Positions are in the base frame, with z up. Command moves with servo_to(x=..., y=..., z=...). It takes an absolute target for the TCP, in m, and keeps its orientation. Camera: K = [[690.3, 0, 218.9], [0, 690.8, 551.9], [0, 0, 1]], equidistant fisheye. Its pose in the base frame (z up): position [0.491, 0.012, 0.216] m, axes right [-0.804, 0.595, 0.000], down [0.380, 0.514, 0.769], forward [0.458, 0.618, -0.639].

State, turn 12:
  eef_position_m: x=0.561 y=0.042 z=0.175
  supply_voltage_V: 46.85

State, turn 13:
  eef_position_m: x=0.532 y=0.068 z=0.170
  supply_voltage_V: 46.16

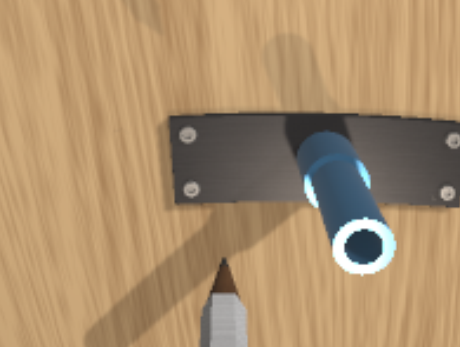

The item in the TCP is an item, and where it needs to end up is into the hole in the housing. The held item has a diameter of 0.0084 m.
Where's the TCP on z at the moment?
0.170 m
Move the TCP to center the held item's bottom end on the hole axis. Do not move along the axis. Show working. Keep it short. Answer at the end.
Now at x=0.532 y=0.068 z=0.170
Move by x=-0.025 y=0.020 z=0.000
x: 0.532 - 0.025 = 0.507
y: 0.068 + 0.020 = 0.088
z: 0.170 + 0.000 = 0.170
=> servo_to(x=0.507, y=0.088, z=0.170)
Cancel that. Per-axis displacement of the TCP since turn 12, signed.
x=-0.029 y=0.026 z=-0.005
